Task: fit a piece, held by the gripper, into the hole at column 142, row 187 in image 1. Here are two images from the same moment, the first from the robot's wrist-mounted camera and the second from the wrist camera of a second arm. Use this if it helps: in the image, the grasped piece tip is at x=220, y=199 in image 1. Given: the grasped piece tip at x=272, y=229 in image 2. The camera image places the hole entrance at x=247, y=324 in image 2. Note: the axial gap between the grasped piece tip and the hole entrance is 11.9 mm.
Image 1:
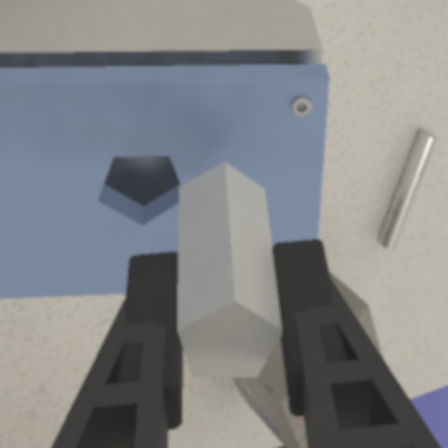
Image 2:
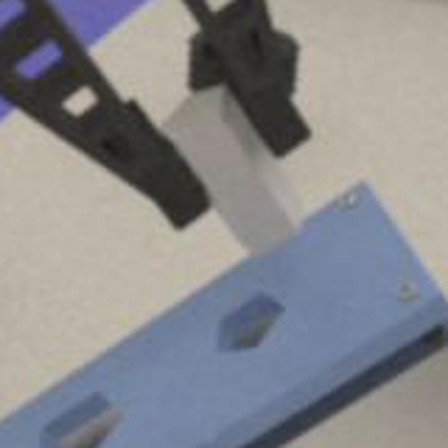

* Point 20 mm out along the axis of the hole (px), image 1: x=135, y=263
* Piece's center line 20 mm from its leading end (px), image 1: x=225, y=284
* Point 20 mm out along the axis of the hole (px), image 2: x=195, y=257
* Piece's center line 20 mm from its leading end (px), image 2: x=222, y=156
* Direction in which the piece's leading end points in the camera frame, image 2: [0.53, 0.63, 0.56]
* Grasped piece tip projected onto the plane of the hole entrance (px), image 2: x=301, y=269
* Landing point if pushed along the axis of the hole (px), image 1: x=218, y=158
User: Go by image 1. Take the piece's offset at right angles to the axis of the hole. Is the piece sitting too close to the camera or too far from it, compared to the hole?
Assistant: Too close
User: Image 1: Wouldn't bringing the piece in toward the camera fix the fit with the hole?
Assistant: No
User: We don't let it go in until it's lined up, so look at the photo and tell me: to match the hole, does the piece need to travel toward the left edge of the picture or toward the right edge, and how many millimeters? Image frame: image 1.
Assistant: Toward the left edge, 15.2 mm
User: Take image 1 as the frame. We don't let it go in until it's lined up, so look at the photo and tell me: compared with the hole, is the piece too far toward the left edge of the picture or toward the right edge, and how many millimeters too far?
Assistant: Toward the right edge, 15.2 mm
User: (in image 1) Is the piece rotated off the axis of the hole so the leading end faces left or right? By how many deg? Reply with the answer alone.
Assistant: 0 deg
